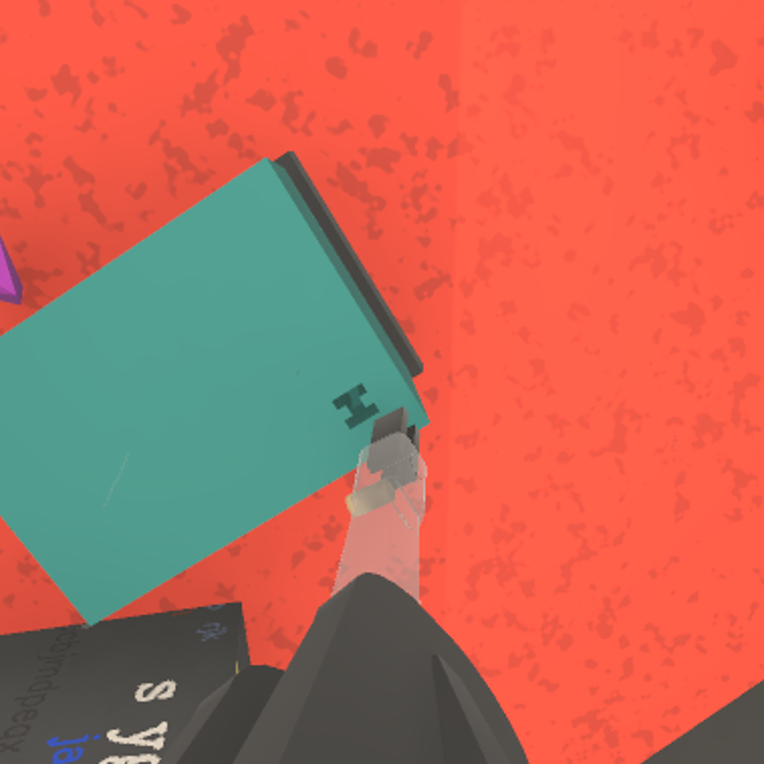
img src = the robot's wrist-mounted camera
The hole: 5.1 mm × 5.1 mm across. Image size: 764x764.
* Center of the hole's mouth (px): (355,406)
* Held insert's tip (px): (397,425)
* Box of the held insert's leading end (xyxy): [375, 406, 419, 444]
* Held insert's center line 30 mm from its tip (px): (383,541)
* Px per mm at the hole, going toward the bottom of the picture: 6.6
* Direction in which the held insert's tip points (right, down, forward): [0.10, -0.47, 0.88]
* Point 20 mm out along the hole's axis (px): (359,445)

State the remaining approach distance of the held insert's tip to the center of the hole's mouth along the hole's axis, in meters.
Unclear from nearly end-on: about 0.0000 to 0.0080 m. A look from the side would settle it.
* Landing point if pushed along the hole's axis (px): (396,424)
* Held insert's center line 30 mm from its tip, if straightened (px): (416,497)

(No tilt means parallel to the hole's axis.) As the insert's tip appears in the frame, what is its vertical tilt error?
Tip tilted up

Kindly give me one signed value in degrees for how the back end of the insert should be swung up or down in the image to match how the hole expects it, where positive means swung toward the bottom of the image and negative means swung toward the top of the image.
-11°

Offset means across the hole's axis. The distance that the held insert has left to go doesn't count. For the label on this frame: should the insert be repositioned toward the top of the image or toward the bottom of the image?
Top

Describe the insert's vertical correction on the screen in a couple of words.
Move it up

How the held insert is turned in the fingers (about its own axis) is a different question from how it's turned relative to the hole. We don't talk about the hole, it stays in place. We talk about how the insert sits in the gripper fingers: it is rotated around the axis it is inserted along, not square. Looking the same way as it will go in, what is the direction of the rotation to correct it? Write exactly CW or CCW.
CCW

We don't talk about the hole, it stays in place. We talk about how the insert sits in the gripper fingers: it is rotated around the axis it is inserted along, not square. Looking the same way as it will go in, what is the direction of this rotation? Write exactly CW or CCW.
CW
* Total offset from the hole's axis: 0.0067 m
